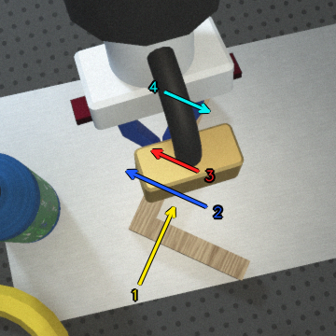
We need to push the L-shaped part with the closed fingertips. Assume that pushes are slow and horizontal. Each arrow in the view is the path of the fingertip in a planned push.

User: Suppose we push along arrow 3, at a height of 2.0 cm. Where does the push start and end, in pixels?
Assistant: From (197, 170) to (153, 151)

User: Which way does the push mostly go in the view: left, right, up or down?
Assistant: left

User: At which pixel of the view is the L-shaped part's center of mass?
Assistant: (180, 193)

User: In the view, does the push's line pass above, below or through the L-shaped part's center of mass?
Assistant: Above it

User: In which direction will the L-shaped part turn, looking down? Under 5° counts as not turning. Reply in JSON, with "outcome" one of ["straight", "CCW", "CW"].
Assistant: {"outcome": "CCW"}
